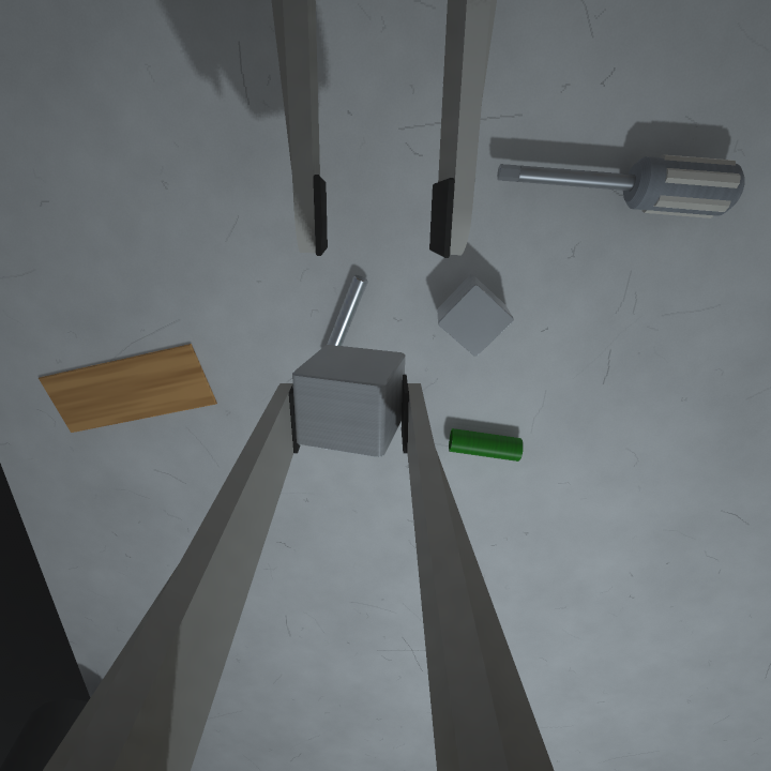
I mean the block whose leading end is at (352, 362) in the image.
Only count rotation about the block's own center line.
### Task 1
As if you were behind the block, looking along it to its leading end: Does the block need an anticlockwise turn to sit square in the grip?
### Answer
no
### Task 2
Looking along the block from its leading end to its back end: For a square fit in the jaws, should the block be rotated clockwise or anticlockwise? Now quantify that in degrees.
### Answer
anticlockwise, 15°
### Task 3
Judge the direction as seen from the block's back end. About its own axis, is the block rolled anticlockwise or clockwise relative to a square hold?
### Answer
anticlockwise
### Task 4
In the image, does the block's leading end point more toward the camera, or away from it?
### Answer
toward
